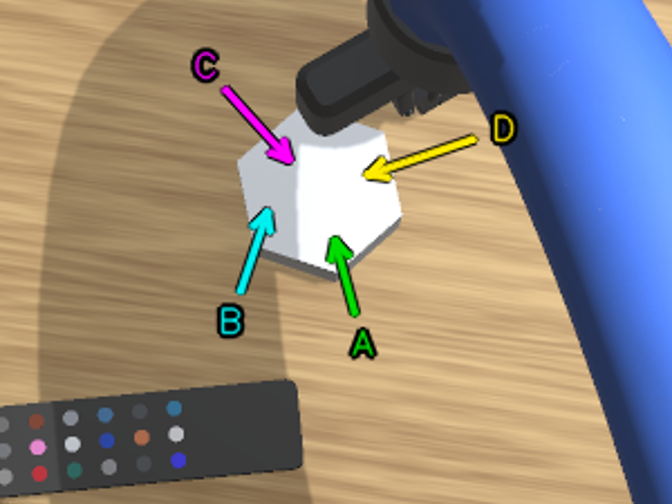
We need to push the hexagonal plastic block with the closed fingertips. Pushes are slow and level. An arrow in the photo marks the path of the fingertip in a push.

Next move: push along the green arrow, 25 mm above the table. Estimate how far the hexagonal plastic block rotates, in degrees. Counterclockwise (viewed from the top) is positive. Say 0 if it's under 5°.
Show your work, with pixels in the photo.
The push goes from (354, 313) to (335, 240).
In the photo, it goes mostly up.
The center of mass is at (319, 194).
The push's line passes through the center of mass.
Pushing up, through the center of mass, slides it with almost no turn.
Answer: 0
